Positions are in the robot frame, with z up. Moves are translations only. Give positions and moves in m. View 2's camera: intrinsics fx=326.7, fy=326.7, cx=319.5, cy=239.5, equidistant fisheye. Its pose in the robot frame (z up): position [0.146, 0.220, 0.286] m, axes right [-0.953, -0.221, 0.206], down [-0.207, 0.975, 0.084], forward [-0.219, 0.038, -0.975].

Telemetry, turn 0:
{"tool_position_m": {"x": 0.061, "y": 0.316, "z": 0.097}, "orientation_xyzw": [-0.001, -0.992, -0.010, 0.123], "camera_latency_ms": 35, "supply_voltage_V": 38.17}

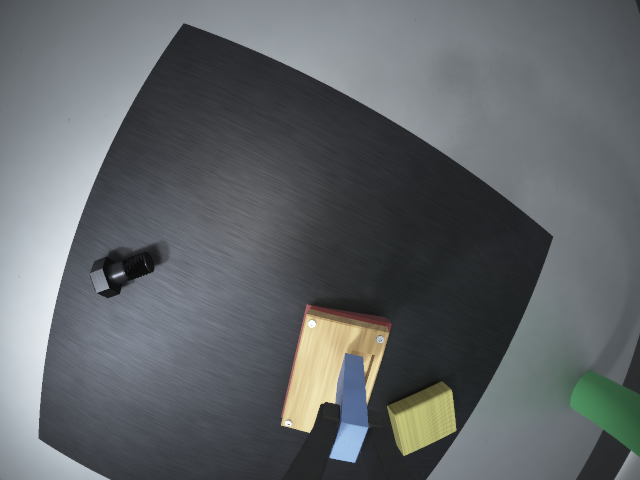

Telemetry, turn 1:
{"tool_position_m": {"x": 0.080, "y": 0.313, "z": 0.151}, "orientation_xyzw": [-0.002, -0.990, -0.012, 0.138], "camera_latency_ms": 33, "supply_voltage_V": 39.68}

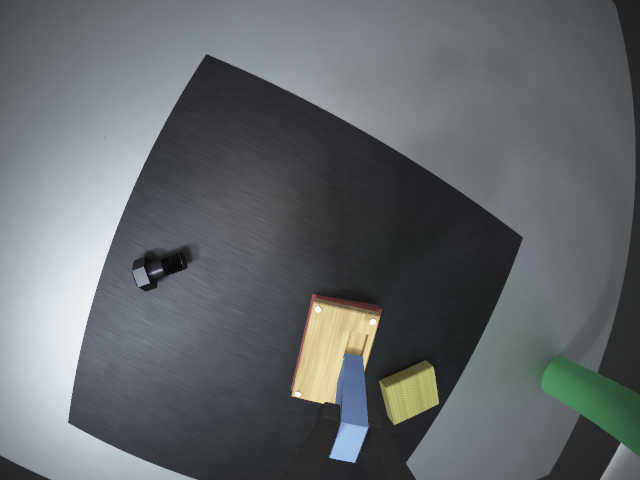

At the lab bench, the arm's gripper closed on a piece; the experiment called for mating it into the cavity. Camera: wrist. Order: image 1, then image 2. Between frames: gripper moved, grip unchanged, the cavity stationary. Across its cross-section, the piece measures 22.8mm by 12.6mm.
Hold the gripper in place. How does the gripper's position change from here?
{"x": 0.000, "y": 0.000, "z": 0.000}

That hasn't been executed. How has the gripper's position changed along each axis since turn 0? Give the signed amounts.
{"x": 0.019, "y": -0.003, "z": 0.054}

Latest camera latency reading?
33 ms

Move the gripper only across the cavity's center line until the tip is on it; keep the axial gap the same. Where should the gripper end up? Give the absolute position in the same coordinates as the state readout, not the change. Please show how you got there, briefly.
Now at {"x": 0.080, "y": 0.313, "z": 0.151}
Move by {"x": -0.007, "y": 0.004, "z": 0.002}
x: 0.080 - 0.007 = 0.073
y: 0.313 + 0.004 = 0.317
z: 0.151 + 0.002 = 0.153
Answer: {"x": 0.073, "y": 0.317, "z": 0.153}
